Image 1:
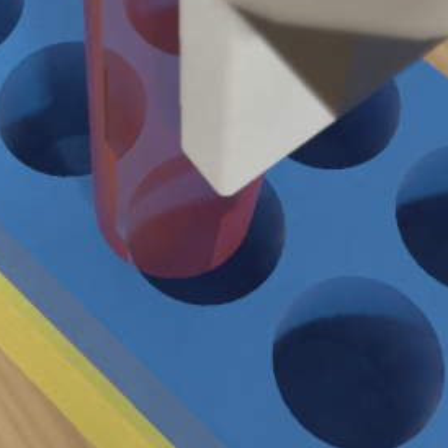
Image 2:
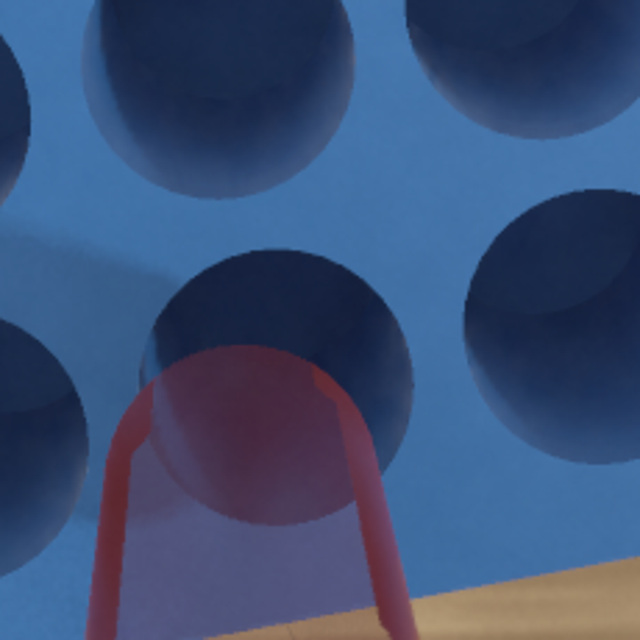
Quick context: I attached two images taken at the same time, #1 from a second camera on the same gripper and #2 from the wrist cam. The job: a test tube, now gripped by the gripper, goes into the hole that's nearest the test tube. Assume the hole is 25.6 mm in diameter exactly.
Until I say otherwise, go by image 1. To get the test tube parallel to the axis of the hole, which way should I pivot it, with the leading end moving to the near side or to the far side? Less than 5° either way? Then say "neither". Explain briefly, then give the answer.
Leading end at (173, 202)
20 mm back along its center line: (179, 148)
If it were straight, that would be at (174, 147)
The difference has a component of 0.9 px to the near side
At about 6.81 px/mm, that's 0.9 / 6.81 = 0.1 mm
Its back end leans asin(0.1 / 20) = 0° that way
Answer: neither
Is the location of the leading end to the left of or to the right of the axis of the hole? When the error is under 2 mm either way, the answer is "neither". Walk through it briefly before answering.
Leading end at (173, 202), hole at (205, 225)
Gap along the axis ≈ 9.5 mm
Pushed straight in, it lands at (172, 224)
Its miss has a component of 32.9 px left
Scale that way ≈ 6.31 px/mm
Offset = 32.9 / 6.31 = 5.2 mm
Answer: left
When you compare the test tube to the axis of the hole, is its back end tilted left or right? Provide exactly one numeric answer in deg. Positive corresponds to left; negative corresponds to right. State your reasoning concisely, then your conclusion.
Leading end at (173, 202)
20 mm back along its center line: (179, 148)
If it were straight, that would be at (174, 147)
The difference has a component of 5.3 px right
At about 7.42 px/mm, that's 5.3 / 7.42 = 0.7 mm
Its back end leans asin(0.7 / 20) = 2° that way, so its leading end points left
Answer: -2
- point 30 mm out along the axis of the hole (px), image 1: (213, 146)
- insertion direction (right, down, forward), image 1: [-0.02, 0.54, 0.84]
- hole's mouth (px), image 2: (276, 387)
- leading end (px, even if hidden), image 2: (241, 478)
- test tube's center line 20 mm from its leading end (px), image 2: (247, 592)
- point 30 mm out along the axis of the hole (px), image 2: (282, 547)
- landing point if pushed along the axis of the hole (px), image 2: (241, 432)
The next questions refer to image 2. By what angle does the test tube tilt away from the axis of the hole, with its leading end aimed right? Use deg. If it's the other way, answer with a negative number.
-2
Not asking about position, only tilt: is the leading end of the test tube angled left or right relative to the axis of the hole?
left
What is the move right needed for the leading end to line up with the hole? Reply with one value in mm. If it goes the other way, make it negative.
+3.3
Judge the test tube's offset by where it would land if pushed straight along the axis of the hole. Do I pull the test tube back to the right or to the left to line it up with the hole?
right
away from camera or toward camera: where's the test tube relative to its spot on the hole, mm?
away from camera, 4.1 mm
